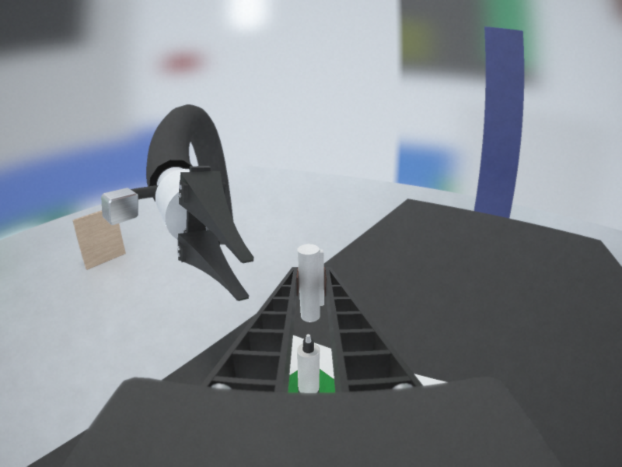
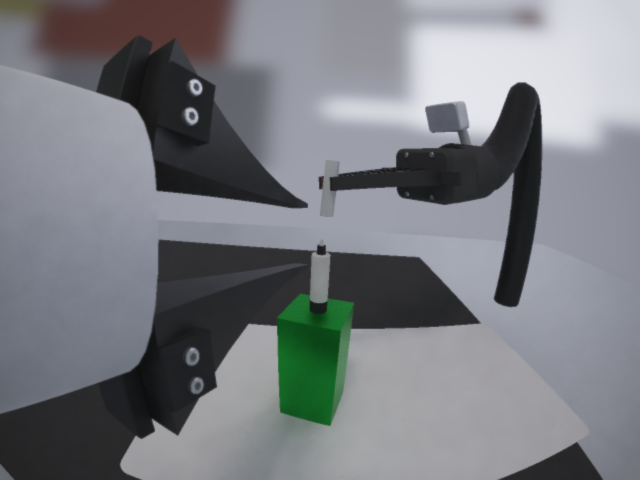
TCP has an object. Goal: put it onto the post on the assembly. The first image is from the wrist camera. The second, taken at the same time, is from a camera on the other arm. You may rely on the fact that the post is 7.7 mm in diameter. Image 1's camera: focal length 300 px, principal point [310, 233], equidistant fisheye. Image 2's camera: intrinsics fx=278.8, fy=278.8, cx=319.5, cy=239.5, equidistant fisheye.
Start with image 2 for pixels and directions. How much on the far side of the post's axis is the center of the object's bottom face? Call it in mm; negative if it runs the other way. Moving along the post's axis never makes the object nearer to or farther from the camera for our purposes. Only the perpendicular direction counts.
3
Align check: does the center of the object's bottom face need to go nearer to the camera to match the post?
yes
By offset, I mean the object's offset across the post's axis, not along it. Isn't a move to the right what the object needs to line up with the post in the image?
No
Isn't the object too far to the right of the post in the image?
Yes
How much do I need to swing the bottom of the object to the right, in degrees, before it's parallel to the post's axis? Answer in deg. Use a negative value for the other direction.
3.5
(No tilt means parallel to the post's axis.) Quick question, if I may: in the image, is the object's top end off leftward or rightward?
It is off 3.5° rightward.
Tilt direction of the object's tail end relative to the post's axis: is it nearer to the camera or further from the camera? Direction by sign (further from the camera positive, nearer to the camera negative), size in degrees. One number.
0.4
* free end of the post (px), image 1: [308, 335]
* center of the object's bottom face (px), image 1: [310, 316]
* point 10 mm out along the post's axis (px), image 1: [308, 323]
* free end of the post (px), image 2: [321, 239]
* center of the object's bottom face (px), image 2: [326, 215]
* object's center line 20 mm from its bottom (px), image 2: [329, 191]
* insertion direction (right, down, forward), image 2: [-0.05, 0.97, 0.22]
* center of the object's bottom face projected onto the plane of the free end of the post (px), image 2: [325, 238]
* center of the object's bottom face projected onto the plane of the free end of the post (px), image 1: [310, 339]
